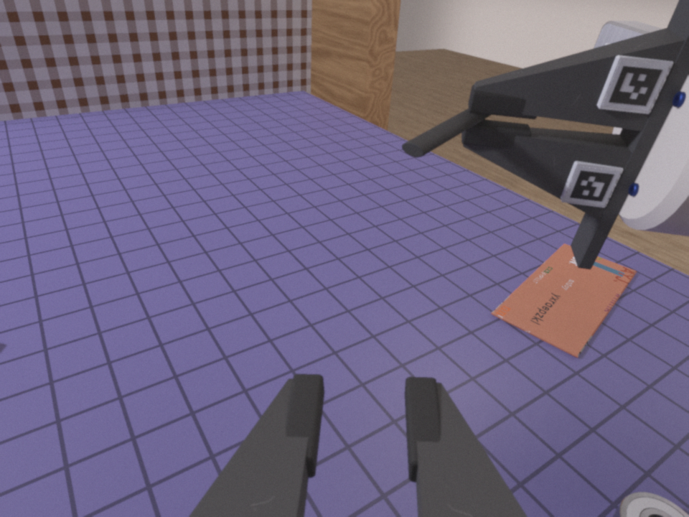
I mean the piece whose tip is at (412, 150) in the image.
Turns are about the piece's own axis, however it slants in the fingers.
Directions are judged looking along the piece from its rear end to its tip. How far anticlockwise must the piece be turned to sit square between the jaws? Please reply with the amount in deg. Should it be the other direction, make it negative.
4
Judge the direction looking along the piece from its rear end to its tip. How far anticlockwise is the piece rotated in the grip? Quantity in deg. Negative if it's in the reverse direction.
-4
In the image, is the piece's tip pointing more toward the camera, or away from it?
toward
